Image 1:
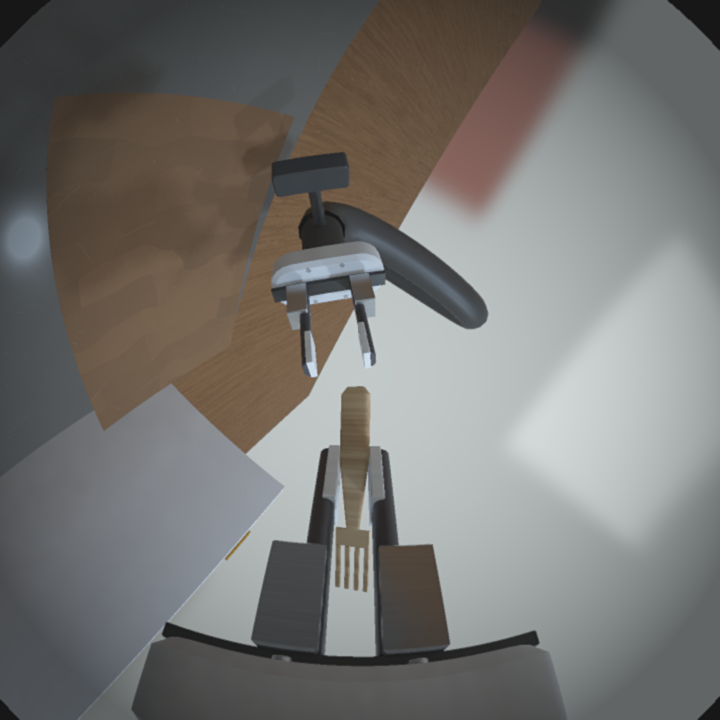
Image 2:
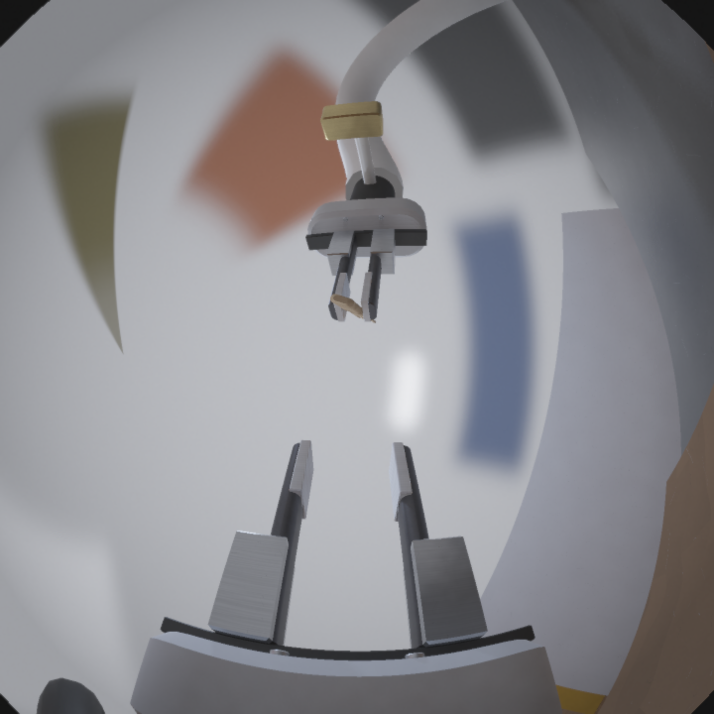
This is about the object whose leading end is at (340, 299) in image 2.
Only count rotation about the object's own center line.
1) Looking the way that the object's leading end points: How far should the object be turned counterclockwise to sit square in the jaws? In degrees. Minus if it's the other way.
-18
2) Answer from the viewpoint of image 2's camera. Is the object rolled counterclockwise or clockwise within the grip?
clockwise
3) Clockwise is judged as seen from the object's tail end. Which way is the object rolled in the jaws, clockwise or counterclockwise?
counterclockwise
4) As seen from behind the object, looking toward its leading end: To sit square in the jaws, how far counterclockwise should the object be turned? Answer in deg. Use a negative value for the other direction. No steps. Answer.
-18
